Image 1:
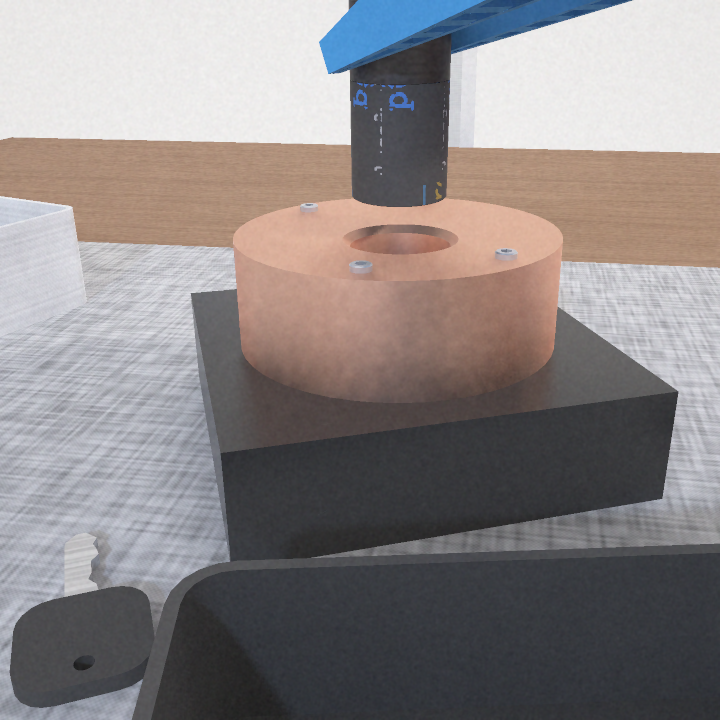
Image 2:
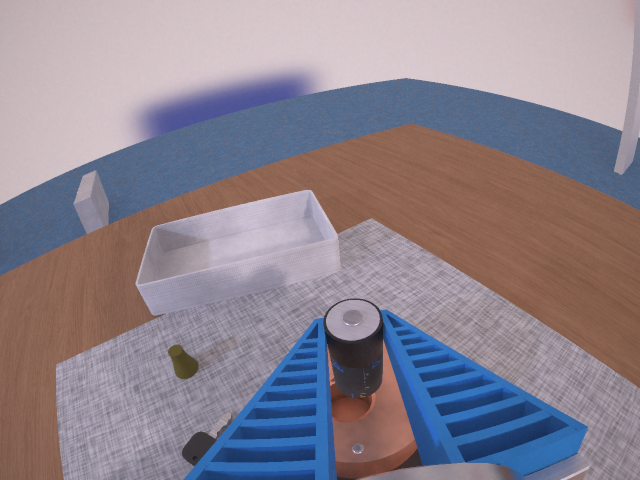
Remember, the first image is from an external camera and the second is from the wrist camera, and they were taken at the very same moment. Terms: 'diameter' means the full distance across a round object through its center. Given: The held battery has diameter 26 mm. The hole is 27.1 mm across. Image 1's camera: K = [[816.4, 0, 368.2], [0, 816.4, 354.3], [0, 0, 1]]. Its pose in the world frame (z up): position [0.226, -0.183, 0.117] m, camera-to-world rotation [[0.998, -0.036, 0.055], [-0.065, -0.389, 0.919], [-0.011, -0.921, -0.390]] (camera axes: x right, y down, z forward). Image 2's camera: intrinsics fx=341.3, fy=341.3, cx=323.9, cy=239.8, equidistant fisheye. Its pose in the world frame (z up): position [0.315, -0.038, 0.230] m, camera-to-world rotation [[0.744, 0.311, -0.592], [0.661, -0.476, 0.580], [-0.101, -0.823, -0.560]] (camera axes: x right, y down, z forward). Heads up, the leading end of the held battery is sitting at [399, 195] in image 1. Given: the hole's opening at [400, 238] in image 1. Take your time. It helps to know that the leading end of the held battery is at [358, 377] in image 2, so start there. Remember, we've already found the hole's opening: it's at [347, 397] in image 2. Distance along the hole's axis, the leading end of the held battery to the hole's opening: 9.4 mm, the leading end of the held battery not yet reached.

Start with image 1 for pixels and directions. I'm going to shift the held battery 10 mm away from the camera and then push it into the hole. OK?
Not yet. That move goes the wrong way. Tilt the held battery's rear end 2 deg away from the camera, pivoting on its tip. Shift the held battery 10 mm towards the camera. Then slide it straight in.
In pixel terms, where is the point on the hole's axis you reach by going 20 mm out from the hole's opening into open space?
[400, 162]
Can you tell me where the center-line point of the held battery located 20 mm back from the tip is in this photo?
[399, 121]
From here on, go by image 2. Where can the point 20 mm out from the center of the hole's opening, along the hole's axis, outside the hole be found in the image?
[345, 378]
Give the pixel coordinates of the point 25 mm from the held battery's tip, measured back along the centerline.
[356, 352]
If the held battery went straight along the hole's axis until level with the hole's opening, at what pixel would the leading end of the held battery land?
[359, 386]
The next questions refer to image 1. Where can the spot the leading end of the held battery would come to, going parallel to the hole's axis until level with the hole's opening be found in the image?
[399, 229]
